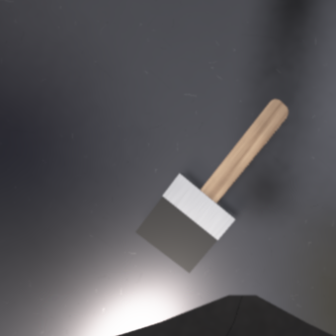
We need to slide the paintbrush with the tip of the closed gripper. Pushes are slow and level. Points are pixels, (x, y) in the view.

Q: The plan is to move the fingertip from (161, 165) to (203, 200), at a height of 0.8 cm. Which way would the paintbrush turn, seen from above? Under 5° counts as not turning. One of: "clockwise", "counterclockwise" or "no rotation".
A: no rotation
